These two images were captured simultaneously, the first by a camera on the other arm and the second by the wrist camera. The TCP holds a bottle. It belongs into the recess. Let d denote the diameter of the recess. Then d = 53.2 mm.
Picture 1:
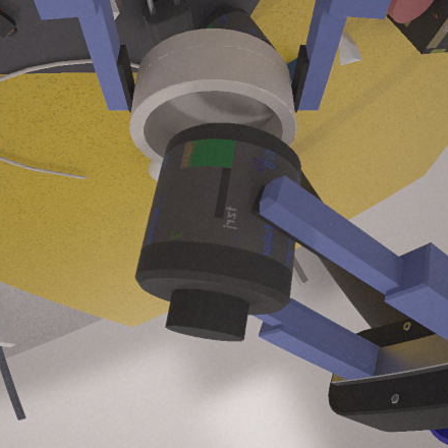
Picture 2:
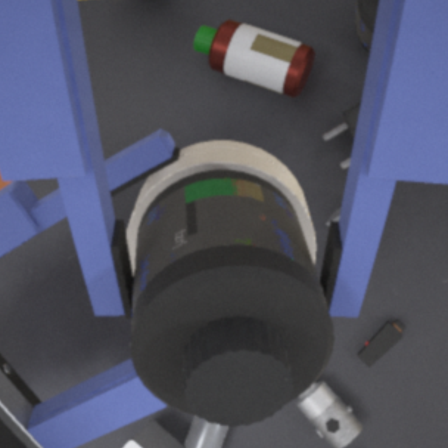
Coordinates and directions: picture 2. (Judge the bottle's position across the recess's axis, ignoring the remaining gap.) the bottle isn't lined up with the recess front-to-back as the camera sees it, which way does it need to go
back, away from the camera

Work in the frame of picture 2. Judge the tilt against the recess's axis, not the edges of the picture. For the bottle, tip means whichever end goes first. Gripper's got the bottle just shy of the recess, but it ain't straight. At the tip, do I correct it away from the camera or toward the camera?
Away

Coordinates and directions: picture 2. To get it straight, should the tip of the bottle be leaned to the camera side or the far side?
Lean it 8° to the far side.

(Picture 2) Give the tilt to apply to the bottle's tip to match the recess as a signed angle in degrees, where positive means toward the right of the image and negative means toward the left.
+5°

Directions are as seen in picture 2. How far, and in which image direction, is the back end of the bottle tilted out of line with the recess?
5° to the right
